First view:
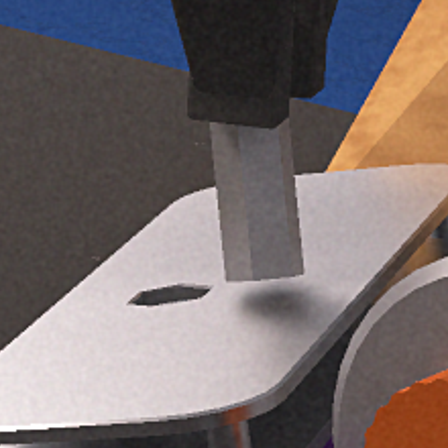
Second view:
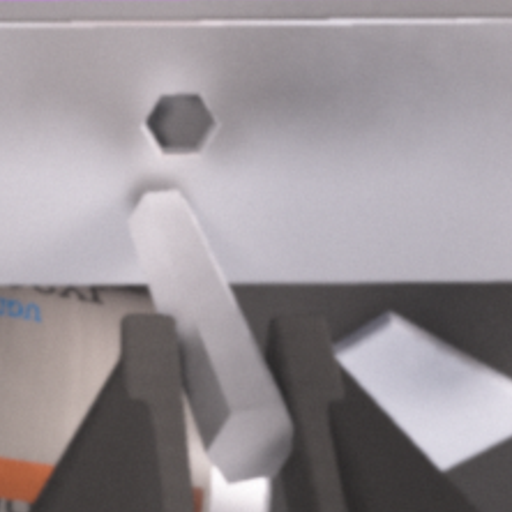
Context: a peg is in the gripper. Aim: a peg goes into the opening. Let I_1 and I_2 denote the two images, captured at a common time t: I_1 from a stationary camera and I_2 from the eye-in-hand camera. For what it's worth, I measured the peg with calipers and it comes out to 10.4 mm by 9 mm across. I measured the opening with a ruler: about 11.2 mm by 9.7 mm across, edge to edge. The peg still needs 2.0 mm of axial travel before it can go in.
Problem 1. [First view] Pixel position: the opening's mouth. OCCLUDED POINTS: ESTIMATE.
x=170, y=295

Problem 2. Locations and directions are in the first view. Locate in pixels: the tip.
x=265, y=278

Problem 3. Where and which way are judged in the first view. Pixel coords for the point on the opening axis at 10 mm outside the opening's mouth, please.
x=157, y=222

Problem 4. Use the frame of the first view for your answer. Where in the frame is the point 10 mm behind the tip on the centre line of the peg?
x=257, y=201

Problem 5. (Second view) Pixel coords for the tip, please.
x=160, y=218

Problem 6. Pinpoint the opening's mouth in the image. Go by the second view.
x=180, y=125

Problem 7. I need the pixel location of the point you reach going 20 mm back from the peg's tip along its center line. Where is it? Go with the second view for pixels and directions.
x=203, y=323

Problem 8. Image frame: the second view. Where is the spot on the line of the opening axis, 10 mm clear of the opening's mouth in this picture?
x=188, y=165

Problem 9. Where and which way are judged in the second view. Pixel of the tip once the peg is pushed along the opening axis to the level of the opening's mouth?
x=159, y=209

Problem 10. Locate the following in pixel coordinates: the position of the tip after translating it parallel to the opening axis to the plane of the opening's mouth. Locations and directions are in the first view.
x=267, y=292

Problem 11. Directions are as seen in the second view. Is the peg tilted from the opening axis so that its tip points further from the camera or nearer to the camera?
nearer

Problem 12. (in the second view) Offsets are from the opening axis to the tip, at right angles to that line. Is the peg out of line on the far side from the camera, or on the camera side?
On the far side from the camera, 13 mm.

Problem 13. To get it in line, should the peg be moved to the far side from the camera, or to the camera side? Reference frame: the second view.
To the camera side, 13 mm.

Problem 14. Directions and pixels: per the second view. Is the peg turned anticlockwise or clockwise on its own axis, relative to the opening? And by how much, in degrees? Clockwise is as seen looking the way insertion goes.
1.0 deg clockwise

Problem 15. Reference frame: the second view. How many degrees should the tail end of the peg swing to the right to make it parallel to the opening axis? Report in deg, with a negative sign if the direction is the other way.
-10.3

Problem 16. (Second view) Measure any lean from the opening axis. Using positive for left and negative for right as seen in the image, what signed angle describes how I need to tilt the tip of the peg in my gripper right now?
-10.3°

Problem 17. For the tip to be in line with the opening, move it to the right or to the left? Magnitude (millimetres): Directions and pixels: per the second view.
5 mm right

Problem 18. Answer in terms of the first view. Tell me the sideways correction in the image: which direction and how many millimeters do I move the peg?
Left, 13 mm

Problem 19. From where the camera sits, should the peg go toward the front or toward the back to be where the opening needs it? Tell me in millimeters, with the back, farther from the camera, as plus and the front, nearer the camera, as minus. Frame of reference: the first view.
+7 mm
